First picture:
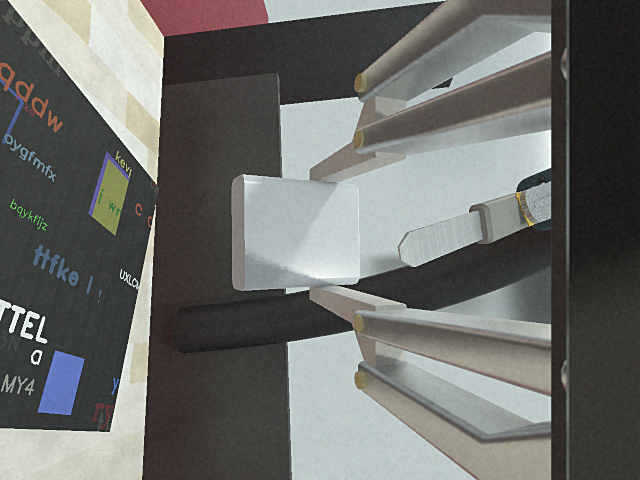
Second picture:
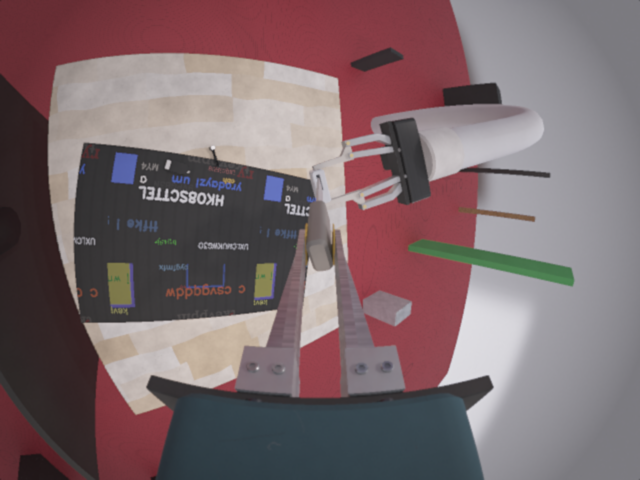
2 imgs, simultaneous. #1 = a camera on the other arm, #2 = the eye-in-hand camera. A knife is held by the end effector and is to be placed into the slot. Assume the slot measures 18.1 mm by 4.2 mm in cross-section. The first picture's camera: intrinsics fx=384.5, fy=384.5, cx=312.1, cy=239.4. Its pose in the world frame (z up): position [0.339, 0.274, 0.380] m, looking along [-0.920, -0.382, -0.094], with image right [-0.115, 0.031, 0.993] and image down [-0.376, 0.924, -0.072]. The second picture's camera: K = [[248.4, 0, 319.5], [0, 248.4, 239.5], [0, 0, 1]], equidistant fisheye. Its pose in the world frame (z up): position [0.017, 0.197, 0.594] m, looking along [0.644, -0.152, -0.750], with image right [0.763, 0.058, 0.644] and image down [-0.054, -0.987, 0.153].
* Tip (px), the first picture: [399, 253]
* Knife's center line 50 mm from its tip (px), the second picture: [319, 202]
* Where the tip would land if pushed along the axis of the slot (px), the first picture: [346, 254]
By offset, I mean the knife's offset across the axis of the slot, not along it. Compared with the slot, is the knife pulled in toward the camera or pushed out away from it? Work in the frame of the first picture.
Pushed out
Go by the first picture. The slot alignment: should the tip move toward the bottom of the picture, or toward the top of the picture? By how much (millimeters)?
Up, 3 mm
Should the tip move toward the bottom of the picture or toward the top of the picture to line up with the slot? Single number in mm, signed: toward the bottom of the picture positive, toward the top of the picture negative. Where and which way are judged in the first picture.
-3
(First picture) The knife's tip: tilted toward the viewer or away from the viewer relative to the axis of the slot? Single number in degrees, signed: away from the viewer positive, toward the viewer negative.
-10
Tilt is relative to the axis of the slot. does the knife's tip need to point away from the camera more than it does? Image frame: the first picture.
yes
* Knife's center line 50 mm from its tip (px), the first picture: [460, 231]
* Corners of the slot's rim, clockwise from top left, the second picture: [315, 175], [319, 174], [323, 189], [319, 190]
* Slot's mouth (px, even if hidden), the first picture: [349, 247]
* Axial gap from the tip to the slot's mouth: 28 mm
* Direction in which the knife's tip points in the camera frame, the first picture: [-0.76, 0.21, -0.61]
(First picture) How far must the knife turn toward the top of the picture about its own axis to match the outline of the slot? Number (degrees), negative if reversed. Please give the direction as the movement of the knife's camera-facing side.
1
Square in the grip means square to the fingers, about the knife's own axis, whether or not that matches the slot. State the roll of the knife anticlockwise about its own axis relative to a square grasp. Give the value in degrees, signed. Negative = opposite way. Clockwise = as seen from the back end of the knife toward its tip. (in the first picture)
14
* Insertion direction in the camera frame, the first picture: [-0.88, -0.01, -0.47]
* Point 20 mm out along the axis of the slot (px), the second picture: [321, 184]
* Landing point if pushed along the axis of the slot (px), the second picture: [317, 180]
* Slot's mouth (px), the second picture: [319, 182]
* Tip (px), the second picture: [319, 182]
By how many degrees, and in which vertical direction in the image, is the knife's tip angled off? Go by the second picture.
15° up
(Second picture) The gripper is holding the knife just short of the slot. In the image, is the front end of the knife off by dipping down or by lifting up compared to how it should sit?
up
